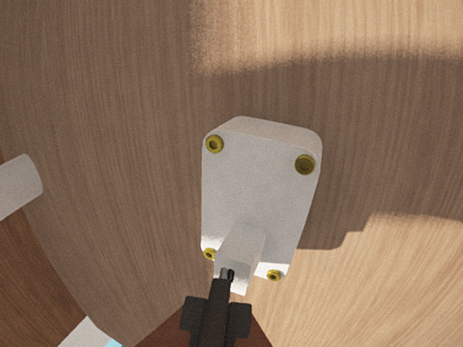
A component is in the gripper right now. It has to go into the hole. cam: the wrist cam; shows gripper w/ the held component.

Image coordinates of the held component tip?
(223, 275)
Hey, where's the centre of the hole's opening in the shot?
(230, 276)
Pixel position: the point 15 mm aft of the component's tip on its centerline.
(218, 307)
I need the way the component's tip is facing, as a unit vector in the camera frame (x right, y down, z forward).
[0.10, -0.32, 0.94]
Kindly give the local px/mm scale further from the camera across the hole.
1.5
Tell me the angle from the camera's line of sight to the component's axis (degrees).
43°
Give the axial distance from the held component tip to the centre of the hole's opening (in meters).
0.0034 m
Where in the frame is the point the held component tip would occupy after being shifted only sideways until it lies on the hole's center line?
(226, 282)
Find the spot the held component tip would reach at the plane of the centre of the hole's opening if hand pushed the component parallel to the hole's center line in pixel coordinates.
(227, 268)
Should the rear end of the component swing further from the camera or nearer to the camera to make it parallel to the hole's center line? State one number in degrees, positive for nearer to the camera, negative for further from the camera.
-13
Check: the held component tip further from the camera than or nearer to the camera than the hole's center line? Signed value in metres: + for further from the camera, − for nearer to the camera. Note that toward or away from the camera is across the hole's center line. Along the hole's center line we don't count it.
-0.0031
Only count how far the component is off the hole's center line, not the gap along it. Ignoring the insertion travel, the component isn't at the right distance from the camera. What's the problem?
It's too close to the camera.
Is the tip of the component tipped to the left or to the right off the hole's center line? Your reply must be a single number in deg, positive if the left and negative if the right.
+14
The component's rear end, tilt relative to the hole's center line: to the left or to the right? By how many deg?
right, 14°
